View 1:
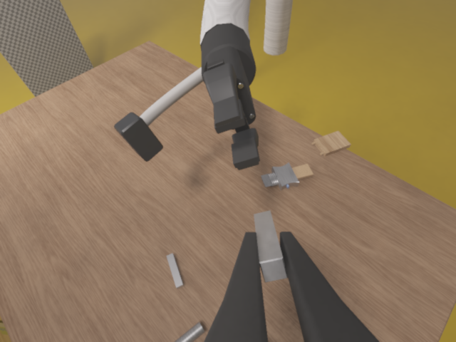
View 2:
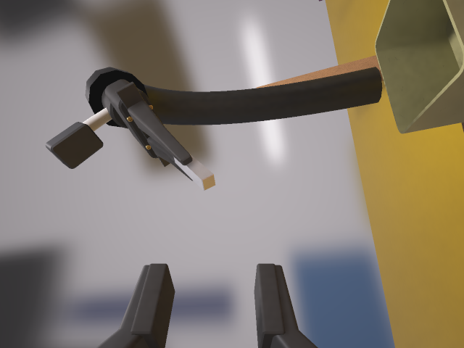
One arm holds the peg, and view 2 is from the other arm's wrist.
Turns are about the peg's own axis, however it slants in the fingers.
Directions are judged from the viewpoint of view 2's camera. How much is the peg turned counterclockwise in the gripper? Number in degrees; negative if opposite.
-14
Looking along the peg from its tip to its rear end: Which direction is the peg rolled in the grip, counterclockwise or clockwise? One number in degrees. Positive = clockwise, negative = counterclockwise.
+14
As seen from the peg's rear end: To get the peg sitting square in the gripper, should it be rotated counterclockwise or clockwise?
clockwise
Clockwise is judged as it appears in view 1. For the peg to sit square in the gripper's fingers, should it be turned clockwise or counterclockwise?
clockwise
